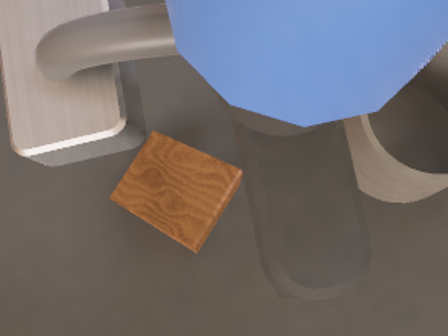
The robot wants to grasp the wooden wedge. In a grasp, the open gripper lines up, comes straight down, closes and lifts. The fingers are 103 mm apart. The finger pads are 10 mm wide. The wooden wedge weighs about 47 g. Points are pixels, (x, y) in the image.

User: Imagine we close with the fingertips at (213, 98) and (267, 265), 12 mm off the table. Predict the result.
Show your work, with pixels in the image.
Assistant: Way in: clear.
The fingers overlap it by 36 mm from their tips.
They meet a corner or a slope.
That's too steep for friction to hold.
Answer: It slips out as the fingers close.
